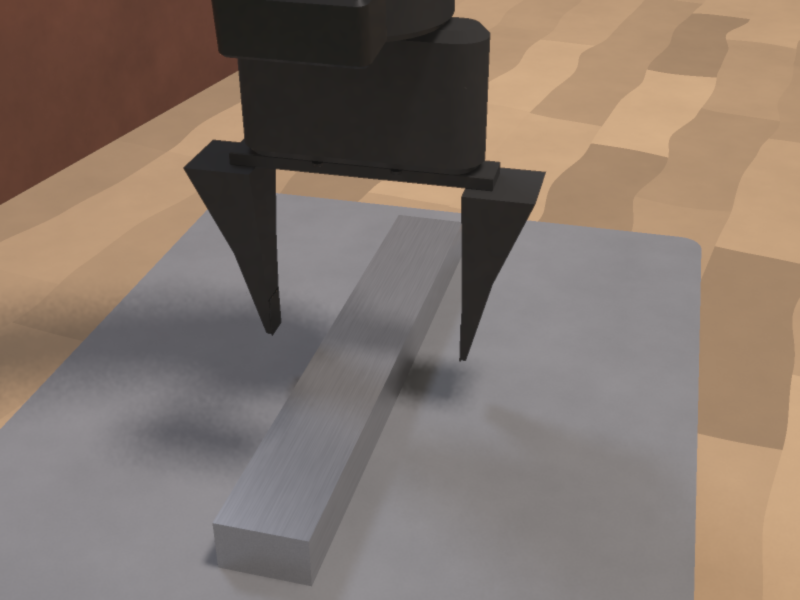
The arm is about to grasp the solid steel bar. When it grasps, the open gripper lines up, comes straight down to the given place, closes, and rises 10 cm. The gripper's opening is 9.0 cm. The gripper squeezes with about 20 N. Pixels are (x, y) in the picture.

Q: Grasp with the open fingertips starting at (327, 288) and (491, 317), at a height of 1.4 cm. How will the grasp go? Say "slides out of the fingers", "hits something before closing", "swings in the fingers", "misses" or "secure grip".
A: swings in the fingers
